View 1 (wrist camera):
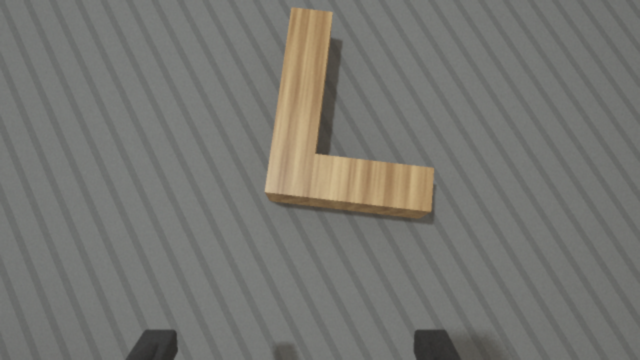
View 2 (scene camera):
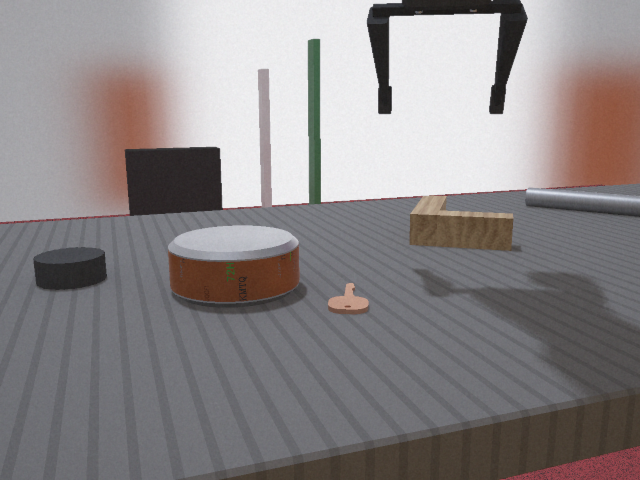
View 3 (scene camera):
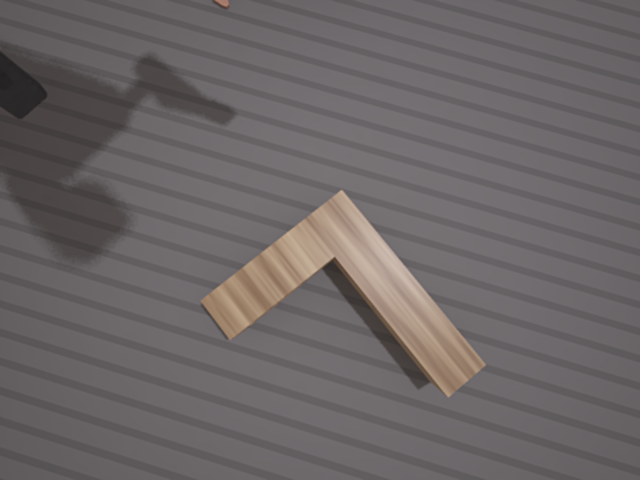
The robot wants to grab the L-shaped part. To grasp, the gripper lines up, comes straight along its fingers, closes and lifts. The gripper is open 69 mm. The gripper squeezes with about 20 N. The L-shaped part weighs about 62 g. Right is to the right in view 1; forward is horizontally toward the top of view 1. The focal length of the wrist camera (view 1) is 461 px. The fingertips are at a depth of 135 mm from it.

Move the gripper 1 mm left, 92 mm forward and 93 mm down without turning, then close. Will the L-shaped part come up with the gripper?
Yes.

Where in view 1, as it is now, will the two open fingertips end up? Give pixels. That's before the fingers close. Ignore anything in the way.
(237, 136) and (367, 137)

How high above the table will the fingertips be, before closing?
21 mm

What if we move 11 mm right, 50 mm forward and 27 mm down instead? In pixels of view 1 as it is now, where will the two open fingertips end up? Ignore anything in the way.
(236, 191) and (420, 192)

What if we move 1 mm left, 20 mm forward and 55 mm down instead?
(215, 273) and (380, 273)

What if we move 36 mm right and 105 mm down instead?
(306, 314) and (439, 314)

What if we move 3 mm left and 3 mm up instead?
(163, 342) and (404, 342)
